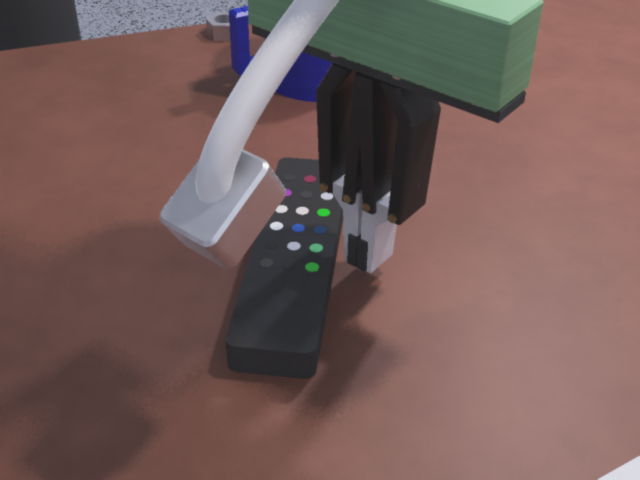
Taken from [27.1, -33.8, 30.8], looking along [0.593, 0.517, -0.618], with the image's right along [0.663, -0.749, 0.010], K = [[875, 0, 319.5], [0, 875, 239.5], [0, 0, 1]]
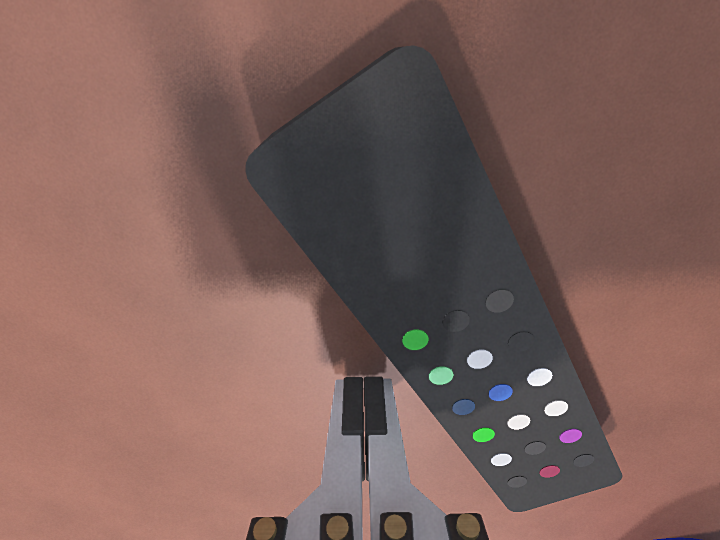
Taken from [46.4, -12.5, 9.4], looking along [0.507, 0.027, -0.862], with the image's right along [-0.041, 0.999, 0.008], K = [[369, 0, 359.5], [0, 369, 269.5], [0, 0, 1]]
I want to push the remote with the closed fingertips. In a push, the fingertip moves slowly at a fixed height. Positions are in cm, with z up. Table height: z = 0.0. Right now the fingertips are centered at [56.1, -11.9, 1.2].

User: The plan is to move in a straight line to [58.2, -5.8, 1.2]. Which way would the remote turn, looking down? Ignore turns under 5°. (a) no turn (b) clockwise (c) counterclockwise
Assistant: c

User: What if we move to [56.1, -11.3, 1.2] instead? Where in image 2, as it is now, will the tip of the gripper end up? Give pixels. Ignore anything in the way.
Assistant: [382, 401]

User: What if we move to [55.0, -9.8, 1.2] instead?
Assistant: [434, 378]

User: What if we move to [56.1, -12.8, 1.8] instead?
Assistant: [335, 416]

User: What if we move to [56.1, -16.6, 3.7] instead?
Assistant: [190, 475]

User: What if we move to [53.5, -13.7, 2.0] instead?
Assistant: [304, 358]

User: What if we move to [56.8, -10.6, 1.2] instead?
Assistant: [402, 415]
